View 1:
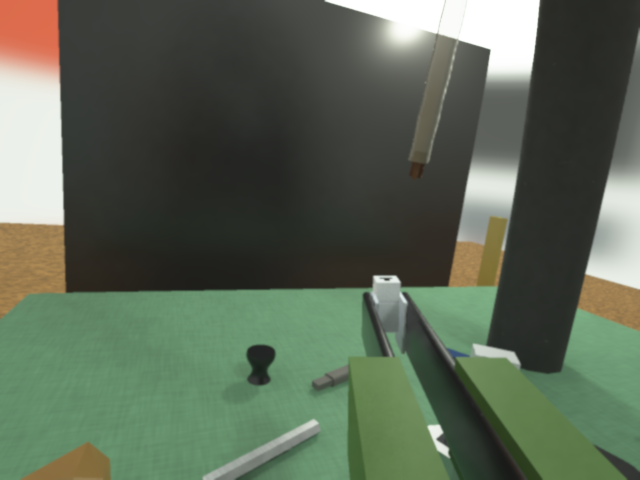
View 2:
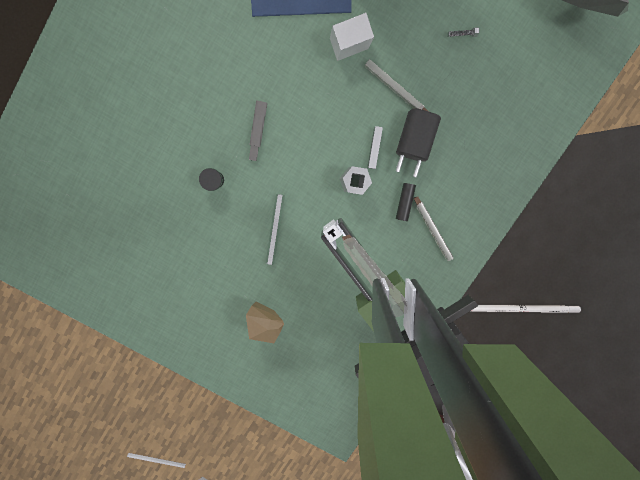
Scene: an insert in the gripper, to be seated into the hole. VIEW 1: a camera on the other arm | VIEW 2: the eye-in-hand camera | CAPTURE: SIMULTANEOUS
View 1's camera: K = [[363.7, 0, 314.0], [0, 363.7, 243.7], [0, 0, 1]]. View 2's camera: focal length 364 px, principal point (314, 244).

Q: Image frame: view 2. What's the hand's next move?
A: Tilt the insert's back end 16° left and 10° up in the image, pivoting on its tip. Turn it 22° counterclockwise, as seen from its back end. Shift the insert 0.0087 m left and 0.0058 m down in the image. Then slide it straight in.
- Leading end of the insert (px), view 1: (414, 177)
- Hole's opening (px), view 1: (386, 279)
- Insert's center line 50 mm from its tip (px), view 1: (446, 43)
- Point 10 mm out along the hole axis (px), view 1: (387, 257)
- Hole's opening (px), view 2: (332, 233)
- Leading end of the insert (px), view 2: (346, 239)
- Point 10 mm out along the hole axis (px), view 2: (332, 236)
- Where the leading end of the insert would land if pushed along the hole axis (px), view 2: (344, 226)
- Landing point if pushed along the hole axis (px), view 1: (410, 279)
